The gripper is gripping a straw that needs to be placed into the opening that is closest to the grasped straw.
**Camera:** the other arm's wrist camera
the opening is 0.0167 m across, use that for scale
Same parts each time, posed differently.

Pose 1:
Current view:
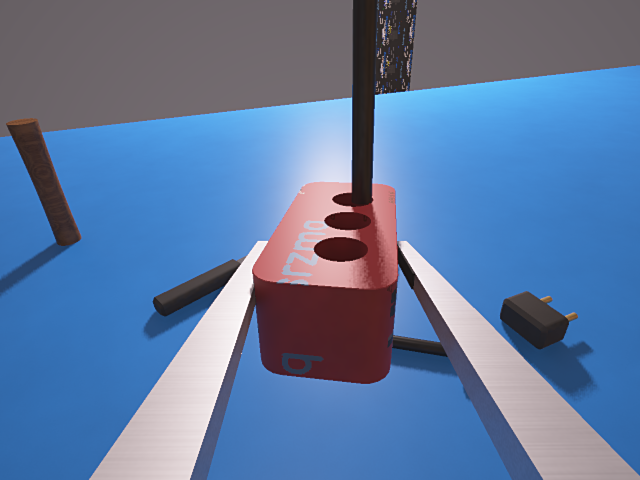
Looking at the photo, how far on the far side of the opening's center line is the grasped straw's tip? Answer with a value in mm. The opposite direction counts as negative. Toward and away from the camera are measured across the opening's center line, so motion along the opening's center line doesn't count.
-3.7
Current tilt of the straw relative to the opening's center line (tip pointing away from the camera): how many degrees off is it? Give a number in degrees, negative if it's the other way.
-1.8

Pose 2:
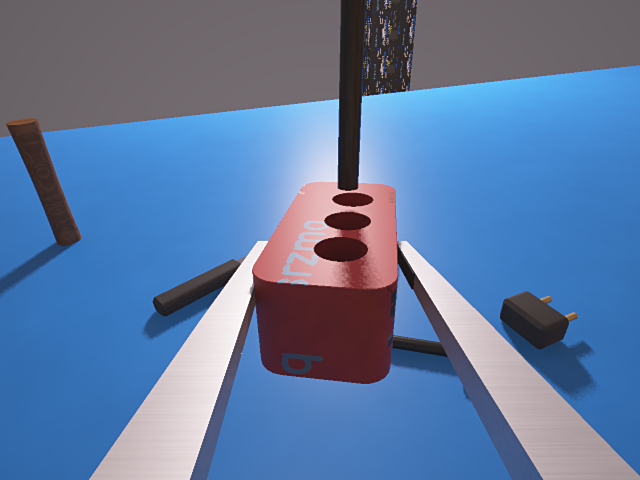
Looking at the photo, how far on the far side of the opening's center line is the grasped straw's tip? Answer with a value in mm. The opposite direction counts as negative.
-4.8
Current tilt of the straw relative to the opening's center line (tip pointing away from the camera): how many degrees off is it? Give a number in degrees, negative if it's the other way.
-1.3

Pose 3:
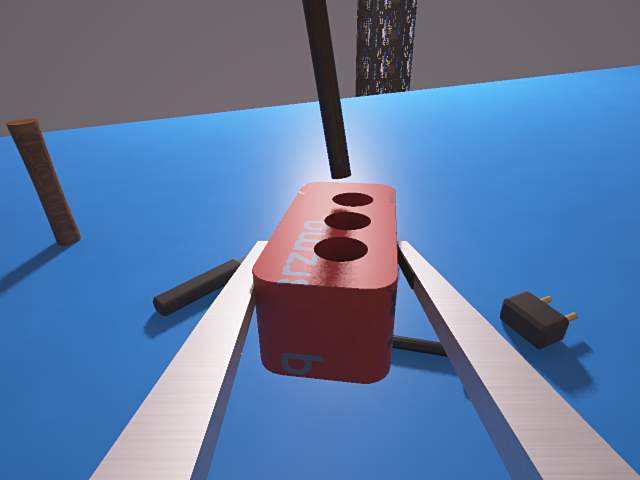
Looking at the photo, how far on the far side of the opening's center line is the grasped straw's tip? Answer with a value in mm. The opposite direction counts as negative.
1.5
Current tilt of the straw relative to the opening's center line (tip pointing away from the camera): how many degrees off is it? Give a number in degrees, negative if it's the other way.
-4.6
